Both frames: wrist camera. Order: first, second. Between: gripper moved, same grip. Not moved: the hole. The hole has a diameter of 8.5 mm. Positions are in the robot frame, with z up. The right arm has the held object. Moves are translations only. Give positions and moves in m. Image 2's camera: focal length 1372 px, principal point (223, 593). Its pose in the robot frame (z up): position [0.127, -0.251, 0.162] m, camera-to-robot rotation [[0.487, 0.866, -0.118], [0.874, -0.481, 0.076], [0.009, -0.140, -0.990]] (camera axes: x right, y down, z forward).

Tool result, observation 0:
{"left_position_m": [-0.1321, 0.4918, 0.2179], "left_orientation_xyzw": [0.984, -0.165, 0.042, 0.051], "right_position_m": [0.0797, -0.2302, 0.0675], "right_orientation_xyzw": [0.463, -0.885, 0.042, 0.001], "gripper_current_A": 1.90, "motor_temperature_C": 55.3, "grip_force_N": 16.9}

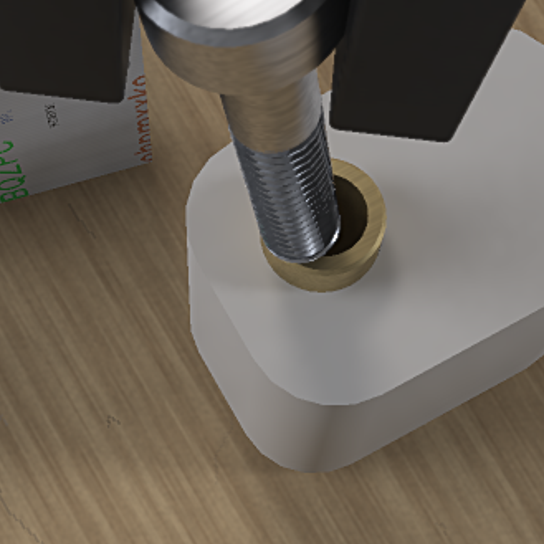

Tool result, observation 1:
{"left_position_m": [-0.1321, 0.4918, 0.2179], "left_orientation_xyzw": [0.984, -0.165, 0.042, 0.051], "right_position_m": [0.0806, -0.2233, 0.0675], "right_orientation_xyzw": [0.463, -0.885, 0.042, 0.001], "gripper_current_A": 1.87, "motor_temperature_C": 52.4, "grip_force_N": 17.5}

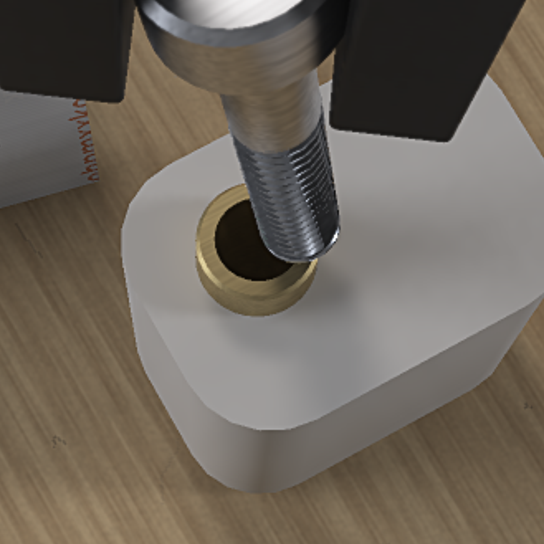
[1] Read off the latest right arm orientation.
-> [0.463, -0.885, 0.042, 0.001]
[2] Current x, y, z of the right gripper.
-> [0.0806, -0.2233, 0.0675]
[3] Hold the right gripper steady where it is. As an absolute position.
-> [0.0806, -0.2233, 0.0675]
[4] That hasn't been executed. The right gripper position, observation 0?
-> [0.0797, -0.2302, 0.0675]
